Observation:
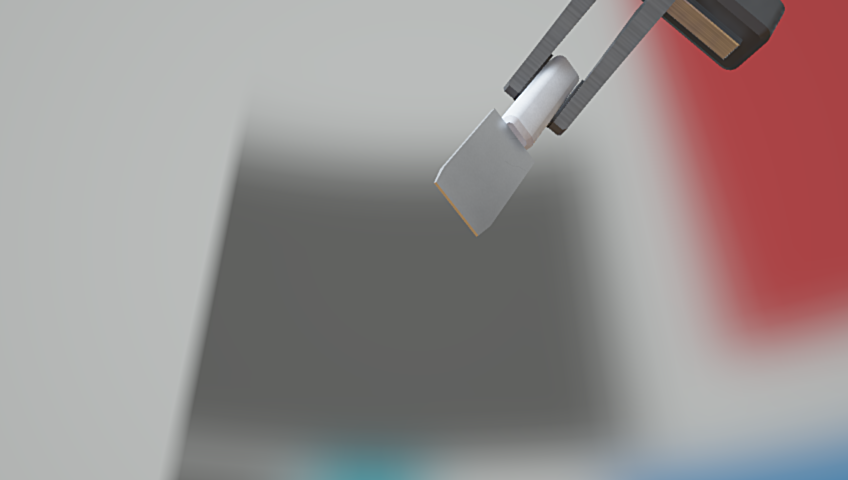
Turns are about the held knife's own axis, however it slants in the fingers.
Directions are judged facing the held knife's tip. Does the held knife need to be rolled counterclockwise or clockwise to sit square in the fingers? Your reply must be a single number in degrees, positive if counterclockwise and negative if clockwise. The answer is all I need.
15
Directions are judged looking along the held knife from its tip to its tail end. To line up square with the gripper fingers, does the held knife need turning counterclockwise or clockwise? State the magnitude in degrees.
15 degrees counterclockwise
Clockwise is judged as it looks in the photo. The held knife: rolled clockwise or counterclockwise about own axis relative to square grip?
Clockwise
